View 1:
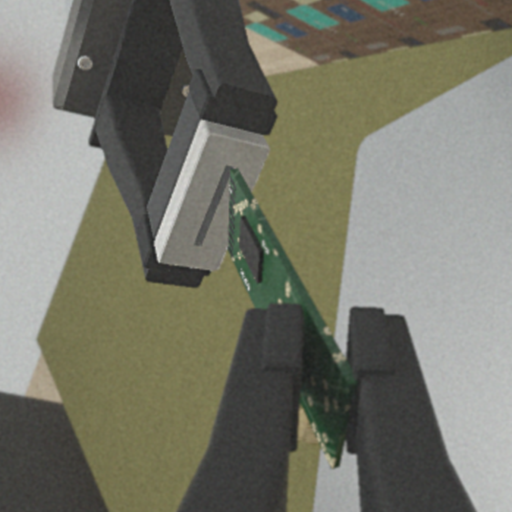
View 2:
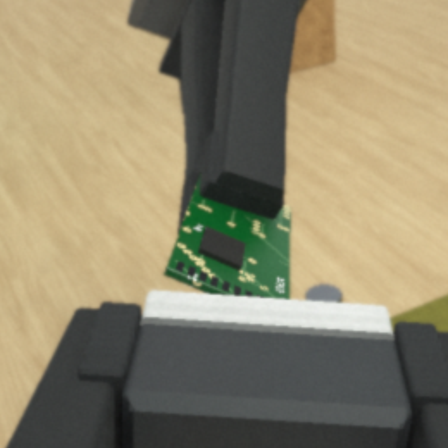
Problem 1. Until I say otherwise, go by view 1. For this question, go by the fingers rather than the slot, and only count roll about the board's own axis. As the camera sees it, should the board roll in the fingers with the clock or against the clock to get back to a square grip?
against the clock
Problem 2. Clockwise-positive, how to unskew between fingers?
-3°
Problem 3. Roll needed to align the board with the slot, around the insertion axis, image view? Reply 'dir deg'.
cw 20
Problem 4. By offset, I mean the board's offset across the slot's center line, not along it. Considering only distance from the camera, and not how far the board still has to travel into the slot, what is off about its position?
It is too close to the camera
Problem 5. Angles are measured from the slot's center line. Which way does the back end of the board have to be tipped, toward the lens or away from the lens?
Toward the lens
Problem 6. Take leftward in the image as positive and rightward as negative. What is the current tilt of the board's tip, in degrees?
4°
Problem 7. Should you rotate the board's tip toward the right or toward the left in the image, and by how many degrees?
Toward the right, 4°
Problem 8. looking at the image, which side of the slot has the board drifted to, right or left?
right
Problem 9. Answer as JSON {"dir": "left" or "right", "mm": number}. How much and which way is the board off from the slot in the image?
{"dir": "right", "mm": 3.6}
